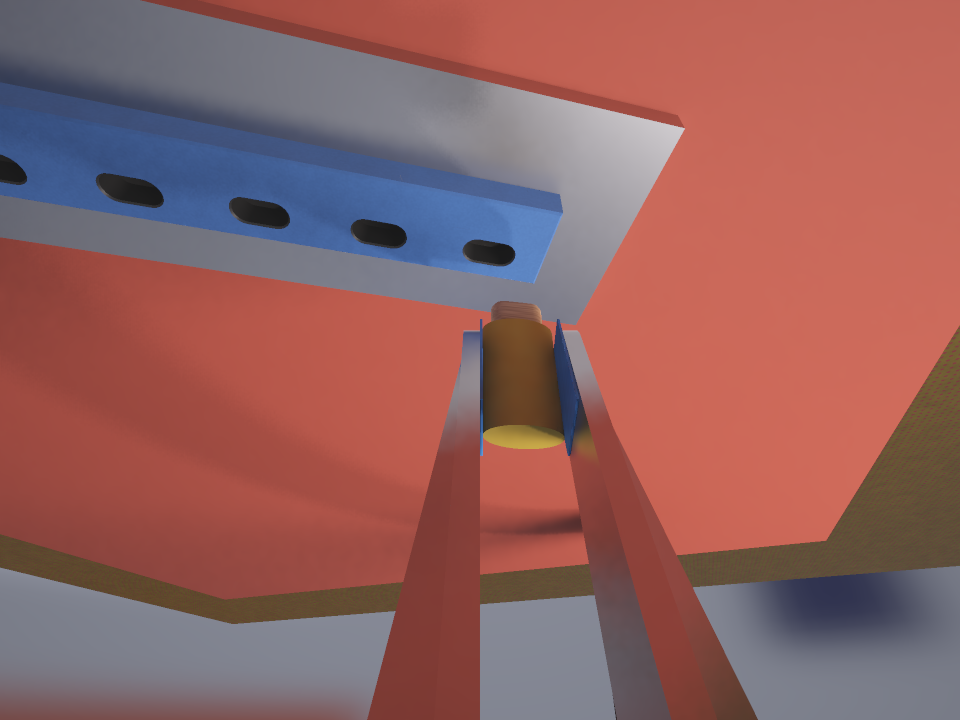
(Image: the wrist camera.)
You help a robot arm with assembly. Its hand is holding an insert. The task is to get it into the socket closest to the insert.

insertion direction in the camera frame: [0.00, -0.79, 0.62]

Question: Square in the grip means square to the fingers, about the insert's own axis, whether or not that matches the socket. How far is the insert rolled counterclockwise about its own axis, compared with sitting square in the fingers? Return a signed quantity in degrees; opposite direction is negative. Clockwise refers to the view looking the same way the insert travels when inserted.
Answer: -9
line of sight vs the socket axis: 39°
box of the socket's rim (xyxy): [464, 240, 513, 265]
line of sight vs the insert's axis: 46°
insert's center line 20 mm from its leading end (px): (519, 366)

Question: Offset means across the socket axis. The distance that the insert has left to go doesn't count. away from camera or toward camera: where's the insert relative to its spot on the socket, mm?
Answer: away from camera, 1.9 mm
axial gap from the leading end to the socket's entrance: 23.0 mm
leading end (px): (515, 310)
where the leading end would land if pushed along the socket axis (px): (512, 256)
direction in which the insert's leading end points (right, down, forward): [0.00, -0.79, 0.62]
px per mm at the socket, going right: 3.2
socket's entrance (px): (489, 253)

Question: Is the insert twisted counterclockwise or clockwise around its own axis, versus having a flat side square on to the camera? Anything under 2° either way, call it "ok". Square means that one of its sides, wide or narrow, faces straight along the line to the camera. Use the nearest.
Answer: clockwise
